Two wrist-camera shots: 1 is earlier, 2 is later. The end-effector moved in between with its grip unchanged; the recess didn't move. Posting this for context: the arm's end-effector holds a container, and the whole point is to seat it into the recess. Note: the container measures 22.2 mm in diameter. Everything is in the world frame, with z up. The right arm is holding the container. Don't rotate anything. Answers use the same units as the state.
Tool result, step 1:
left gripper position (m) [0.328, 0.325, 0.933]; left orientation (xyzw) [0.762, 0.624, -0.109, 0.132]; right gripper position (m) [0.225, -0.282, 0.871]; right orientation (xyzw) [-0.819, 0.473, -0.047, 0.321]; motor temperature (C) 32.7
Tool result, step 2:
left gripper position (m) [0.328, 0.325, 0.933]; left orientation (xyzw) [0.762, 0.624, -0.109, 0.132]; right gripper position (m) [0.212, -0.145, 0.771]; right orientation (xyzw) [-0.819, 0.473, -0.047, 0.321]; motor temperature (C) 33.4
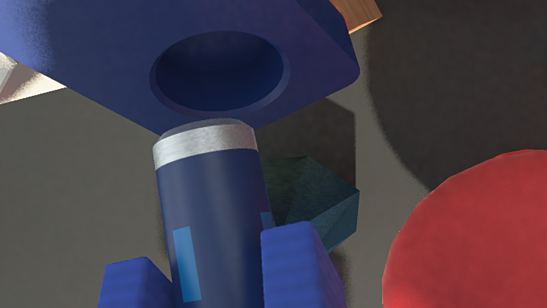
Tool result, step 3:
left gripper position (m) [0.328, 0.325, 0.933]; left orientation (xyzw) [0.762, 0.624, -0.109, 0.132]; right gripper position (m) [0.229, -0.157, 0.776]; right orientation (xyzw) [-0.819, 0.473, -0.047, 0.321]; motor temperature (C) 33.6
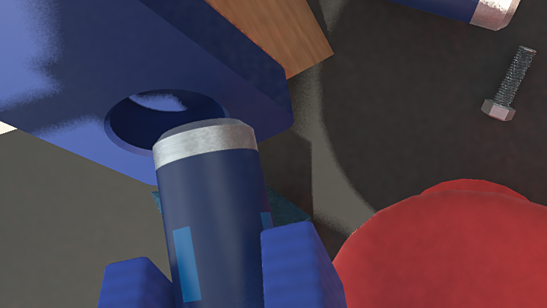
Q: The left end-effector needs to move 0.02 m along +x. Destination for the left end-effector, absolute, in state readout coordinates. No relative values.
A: [0.348, 0.325, 0.933]
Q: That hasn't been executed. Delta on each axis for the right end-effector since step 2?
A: [0.017, -0.012, 0.005]
